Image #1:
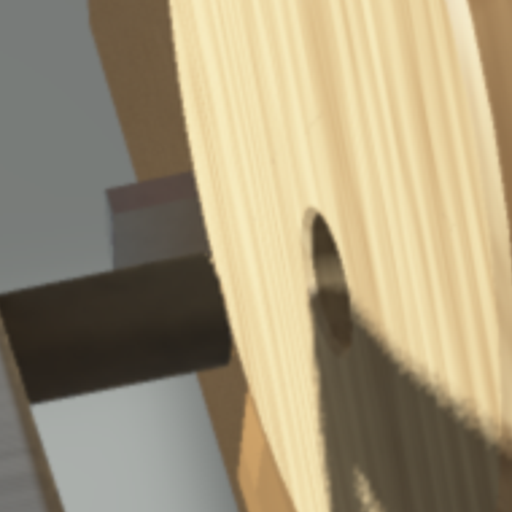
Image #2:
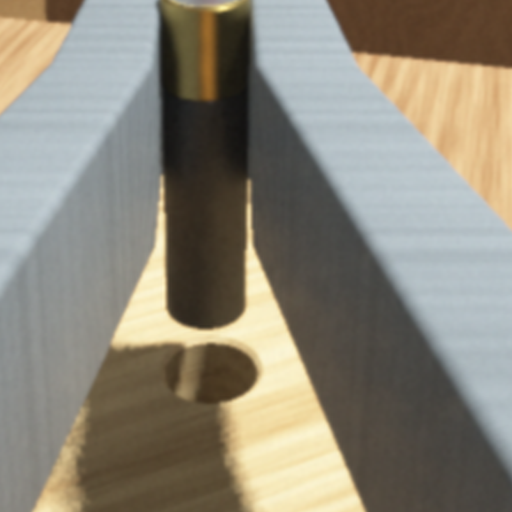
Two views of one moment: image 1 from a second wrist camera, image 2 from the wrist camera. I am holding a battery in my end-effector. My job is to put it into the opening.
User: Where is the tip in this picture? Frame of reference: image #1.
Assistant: [218, 308]
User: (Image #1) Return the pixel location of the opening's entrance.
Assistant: [325, 282]
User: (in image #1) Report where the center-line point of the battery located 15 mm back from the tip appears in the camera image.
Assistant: [51, 341]
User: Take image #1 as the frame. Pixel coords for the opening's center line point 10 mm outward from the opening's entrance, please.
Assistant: [211, 305]
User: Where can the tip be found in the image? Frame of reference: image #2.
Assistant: [206, 307]
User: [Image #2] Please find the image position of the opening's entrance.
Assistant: [211, 368]
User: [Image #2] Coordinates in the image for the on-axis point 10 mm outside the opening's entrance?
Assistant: [211, 305]
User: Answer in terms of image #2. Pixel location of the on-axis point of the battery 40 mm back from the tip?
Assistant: [205, 22]
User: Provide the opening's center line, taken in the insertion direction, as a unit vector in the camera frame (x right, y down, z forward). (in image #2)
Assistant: [0.00, 0.93, 0.38]
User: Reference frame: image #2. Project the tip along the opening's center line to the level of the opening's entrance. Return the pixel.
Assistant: [206, 365]
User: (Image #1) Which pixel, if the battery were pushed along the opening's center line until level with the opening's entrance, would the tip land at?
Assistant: [323, 286]
